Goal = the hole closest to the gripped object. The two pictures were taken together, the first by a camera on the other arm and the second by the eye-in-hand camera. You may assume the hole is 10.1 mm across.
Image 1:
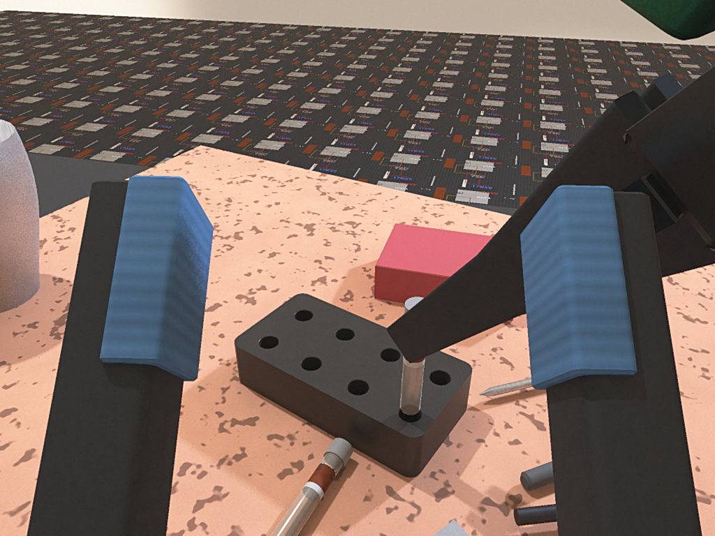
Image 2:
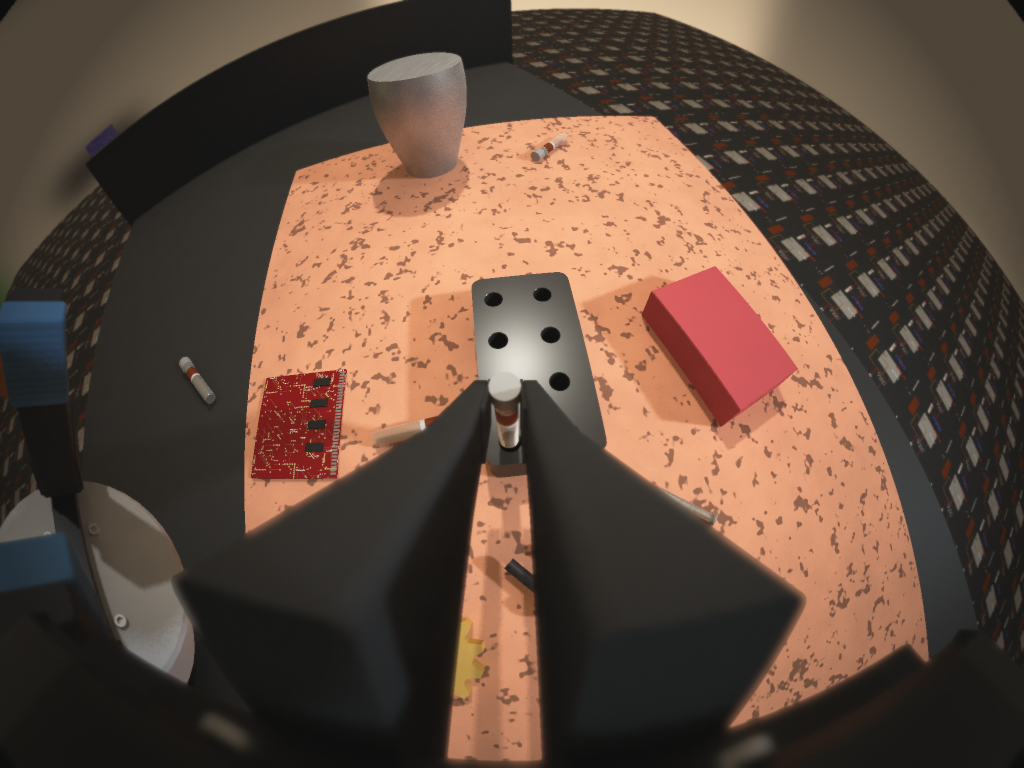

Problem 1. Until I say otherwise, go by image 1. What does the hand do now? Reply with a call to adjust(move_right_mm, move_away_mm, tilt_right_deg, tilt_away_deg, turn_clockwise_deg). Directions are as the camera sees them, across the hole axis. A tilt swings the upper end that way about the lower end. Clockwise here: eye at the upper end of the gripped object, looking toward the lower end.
adjust(0.2, 0.3, 0, 0, 0)
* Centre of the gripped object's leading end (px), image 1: (409, 408)
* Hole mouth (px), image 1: (410, 413)
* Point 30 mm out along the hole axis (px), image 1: (414, 361)
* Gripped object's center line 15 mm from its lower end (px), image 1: (412, 383)
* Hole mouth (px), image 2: (510, 441)
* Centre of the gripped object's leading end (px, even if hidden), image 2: (509, 439)
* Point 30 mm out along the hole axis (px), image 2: (508, 418)
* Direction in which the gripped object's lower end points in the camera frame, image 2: [0.02, 0.44, 0.90]
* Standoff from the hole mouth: 3.4 mm
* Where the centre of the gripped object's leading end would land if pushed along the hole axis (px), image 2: (509, 441)
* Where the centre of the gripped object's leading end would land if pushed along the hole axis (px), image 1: (409, 413)
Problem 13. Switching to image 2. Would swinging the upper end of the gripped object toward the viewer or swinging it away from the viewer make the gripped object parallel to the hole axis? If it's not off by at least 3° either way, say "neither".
neither
